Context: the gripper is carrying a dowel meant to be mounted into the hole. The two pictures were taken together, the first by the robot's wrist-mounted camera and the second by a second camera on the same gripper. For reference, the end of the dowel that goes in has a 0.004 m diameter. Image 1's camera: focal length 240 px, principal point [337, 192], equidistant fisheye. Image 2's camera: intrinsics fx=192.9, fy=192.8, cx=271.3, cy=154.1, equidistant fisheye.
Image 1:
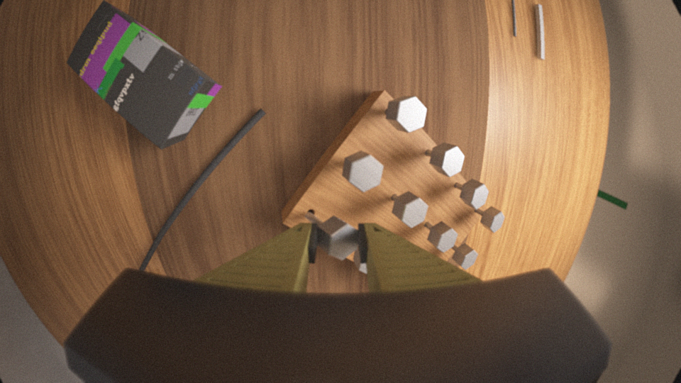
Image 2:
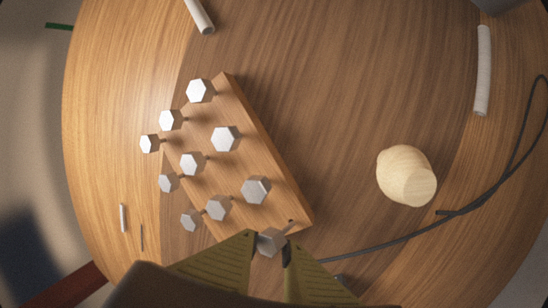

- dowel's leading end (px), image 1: [308, 215]
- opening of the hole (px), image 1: [311, 212]
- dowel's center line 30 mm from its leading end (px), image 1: [339, 239]
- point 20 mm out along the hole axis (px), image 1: [318, 230]
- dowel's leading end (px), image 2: [293, 223]
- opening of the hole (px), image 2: [291, 221]
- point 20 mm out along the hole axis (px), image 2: [284, 237]
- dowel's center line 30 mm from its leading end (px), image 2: [269, 243]
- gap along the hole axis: 2 mm
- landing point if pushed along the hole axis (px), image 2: [293, 222]
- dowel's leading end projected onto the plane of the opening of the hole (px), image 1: [307, 214]
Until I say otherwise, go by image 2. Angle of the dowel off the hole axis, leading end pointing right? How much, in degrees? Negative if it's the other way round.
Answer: 17
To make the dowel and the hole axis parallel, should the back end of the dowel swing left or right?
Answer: right
